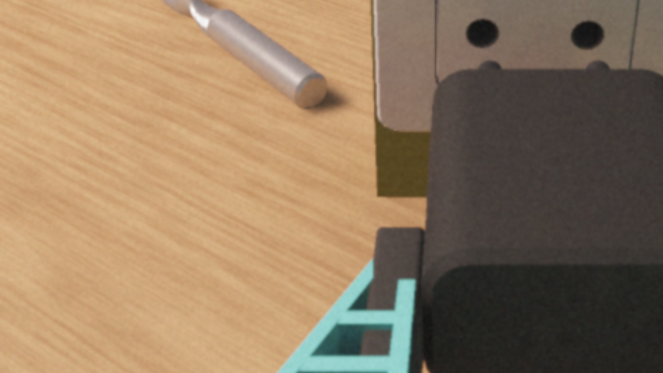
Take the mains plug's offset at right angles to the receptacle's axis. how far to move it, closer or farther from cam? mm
closer, 4 mm

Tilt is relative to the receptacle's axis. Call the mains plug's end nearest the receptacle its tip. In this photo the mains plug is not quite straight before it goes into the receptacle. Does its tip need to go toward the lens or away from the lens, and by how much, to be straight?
Toward the lens, 1.9°

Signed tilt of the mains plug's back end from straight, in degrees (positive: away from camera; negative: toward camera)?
-1.9°

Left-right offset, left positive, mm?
-1 mm

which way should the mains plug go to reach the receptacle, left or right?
left

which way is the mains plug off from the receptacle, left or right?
right
